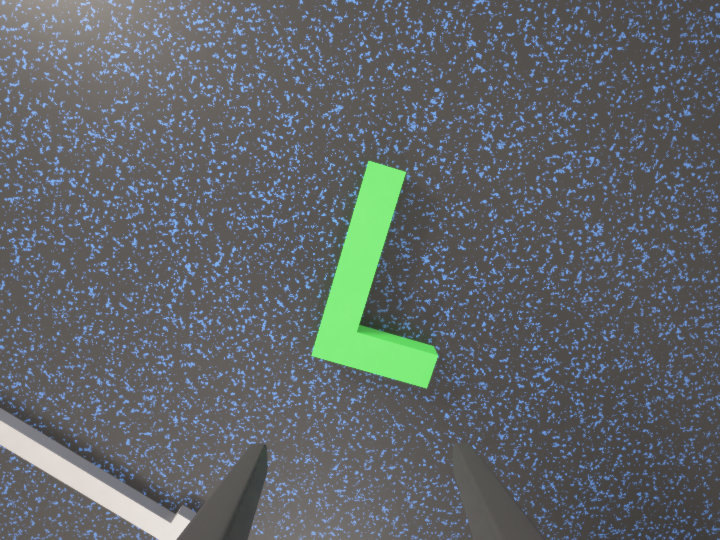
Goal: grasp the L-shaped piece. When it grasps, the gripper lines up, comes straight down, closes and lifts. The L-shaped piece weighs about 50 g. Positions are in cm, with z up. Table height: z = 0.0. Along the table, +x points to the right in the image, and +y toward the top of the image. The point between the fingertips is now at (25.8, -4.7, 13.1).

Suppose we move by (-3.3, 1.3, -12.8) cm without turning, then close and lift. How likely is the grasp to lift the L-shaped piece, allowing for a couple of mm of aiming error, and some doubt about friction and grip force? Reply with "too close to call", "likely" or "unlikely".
unlikely

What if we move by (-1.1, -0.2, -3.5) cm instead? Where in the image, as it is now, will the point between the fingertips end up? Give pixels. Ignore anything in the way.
(332, 413)

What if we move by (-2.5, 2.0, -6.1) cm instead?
(303, 340)
